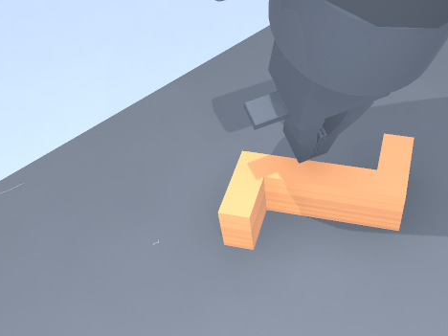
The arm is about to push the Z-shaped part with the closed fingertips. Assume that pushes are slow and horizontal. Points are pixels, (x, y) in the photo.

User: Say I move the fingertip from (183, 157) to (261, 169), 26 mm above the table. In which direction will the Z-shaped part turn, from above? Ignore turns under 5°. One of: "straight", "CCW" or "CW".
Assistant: straight
